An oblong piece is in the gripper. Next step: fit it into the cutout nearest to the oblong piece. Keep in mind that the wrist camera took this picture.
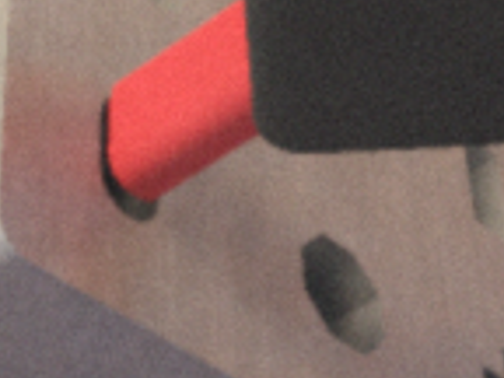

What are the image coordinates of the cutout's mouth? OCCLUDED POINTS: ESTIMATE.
[129, 158]
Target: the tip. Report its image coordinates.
[135, 141]
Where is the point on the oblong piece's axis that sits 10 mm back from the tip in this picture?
[217, 87]
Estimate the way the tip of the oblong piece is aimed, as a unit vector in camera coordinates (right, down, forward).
[-0.72, 0.49, 0.48]
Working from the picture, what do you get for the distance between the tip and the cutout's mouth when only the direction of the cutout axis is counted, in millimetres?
0 mm
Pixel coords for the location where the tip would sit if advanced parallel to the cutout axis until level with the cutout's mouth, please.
[131, 143]
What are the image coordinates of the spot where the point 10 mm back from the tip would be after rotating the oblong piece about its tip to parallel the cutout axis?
[221, 86]
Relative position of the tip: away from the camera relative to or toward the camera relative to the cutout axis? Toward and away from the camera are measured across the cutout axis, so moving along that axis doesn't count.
Away
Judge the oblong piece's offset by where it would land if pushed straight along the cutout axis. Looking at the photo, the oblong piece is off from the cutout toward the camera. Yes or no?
No
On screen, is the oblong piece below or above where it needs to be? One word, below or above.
above
